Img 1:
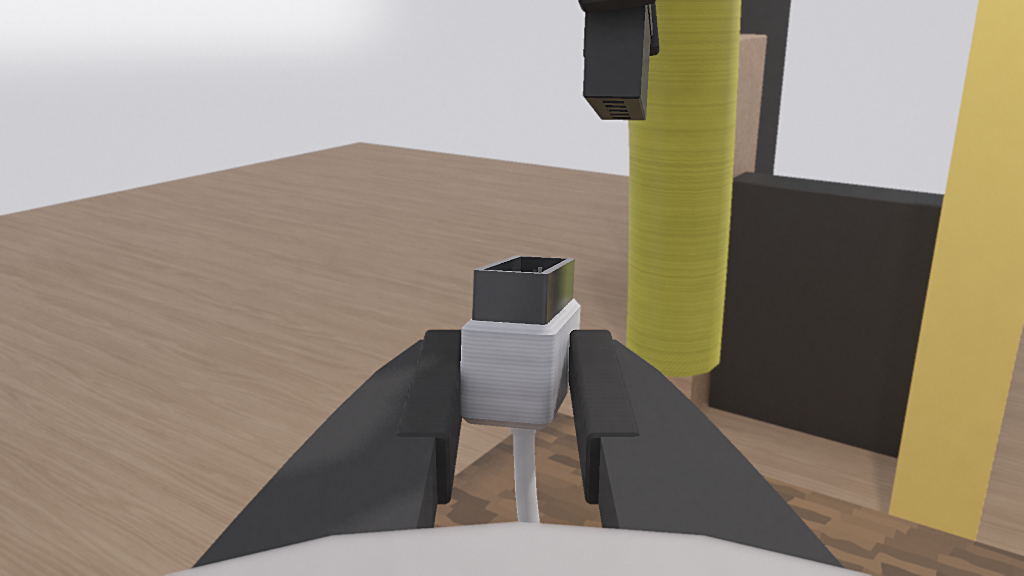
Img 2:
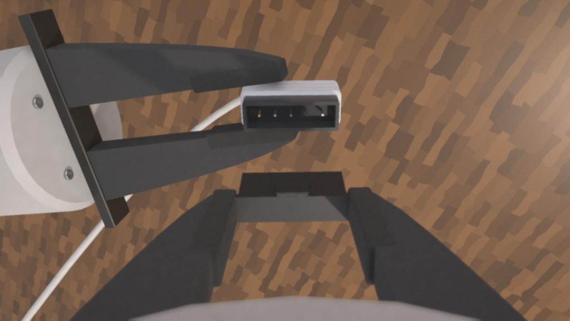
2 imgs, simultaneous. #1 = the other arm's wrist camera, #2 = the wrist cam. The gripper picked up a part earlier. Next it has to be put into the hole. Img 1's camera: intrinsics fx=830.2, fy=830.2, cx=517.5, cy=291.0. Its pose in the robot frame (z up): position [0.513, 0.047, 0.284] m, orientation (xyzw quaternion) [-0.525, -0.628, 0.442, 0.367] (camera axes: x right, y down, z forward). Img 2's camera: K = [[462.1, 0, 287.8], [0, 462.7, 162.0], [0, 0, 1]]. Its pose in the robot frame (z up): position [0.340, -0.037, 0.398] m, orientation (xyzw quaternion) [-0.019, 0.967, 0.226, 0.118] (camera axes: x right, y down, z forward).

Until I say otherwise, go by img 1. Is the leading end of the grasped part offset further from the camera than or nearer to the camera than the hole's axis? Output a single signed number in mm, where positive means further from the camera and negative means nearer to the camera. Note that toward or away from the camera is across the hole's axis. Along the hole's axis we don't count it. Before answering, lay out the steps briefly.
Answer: Img 1: leading end at (617, 110), hole at (529, 263)
Img 2: leading end at (292, 182), hole at (290, 116)
Let g be the gap along the axis, d the offset away from img 1's camera, and s the offset to the right in img 1
s ≈ 13.7 mm
In img 1 it looks 26.0 mm out along the axis: 1.0 g + 0.08 d = 26.0
In img 2 it looks 0.0 mm across the axis (right is positive): 0.99 d + 0.11 s = 0.0
Solving: g = 26.1 mm, d = -1.5 mm
Answer: -1.5
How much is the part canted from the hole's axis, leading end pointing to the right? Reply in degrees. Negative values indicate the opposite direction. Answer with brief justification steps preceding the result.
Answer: Leading end at (617, 110)
10 mm back along its center line: (620, 48)
If it were straight, that would be at (620, 48)
The difference has a component of 0.0 px to the left
At about 6.1 px/mm, that's 0.0 / 6.1 = 0.0 mm
Its back end leans asin(0.0 / 10) = 0° that way
Answer: 0
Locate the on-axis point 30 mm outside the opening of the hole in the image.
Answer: (537, 86)
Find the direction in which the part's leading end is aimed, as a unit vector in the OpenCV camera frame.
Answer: [-0.04, 0.99, 0.11]
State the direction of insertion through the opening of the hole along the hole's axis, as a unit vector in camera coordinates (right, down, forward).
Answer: [-0.04, 0.99, 0.11]
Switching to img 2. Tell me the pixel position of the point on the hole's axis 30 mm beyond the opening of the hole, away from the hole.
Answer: (291, 150)
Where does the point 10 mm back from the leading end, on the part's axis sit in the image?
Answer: (292, 197)
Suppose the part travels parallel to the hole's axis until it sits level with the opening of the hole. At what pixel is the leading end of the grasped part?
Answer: (291, 150)
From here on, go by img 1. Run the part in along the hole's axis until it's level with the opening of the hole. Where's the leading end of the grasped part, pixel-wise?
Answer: (609, 267)
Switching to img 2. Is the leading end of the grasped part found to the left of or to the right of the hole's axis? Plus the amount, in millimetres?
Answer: 0.0 mm
